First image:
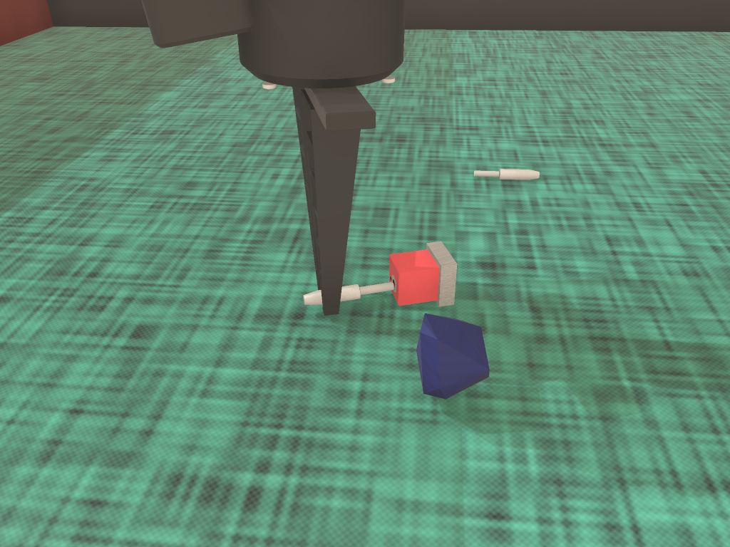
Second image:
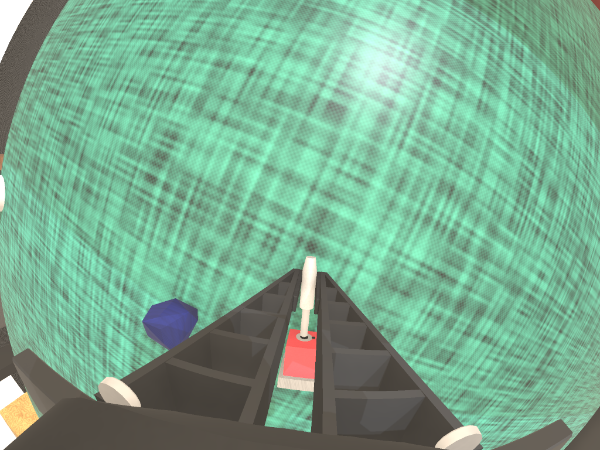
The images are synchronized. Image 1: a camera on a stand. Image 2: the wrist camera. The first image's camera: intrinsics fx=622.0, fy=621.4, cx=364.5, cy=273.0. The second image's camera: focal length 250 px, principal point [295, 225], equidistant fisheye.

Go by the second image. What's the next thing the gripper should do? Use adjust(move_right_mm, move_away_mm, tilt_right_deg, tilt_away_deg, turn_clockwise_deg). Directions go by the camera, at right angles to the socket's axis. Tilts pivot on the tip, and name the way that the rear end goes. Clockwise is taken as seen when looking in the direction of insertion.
adjust(0.4, -1.0, 1, 0, 0)
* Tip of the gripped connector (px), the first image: [393, 285]
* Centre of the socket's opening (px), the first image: [393, 283]
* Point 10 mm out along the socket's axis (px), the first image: [374, 286]
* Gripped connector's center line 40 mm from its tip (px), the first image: [314, 298]
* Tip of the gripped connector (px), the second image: [303, 335]
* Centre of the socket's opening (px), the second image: [304, 337]
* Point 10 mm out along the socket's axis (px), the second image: [306, 321]
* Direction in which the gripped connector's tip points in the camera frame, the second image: [-0.07, 0.99, 0.11]
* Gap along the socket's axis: 0 mm
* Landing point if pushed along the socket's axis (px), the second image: [303, 336]
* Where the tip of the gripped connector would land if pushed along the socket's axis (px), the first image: [394, 285]
